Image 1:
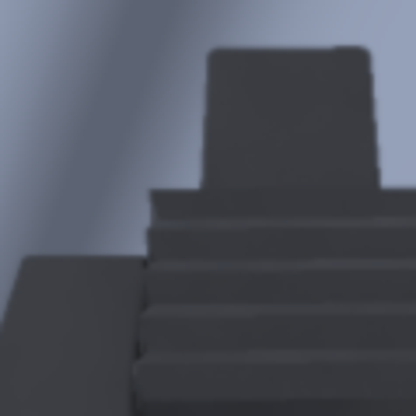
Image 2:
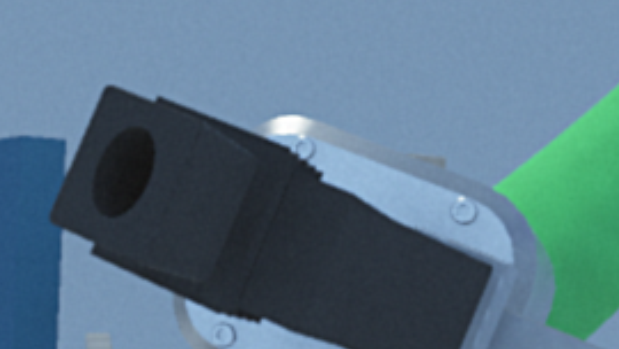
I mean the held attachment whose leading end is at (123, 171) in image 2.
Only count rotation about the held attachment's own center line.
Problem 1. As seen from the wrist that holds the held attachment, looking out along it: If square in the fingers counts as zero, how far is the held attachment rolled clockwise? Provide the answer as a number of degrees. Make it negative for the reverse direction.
0

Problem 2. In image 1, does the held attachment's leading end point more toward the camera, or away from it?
Away
